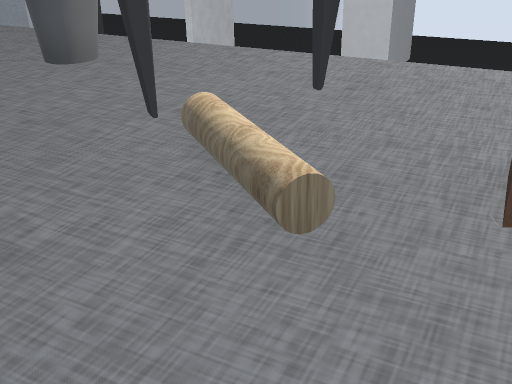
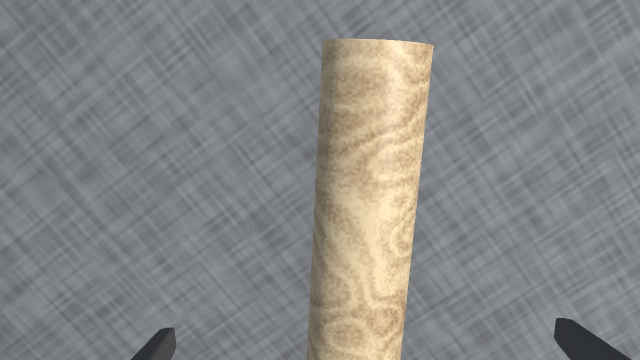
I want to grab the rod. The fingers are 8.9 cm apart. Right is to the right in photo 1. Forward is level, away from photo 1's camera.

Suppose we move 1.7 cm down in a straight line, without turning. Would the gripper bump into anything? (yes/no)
no
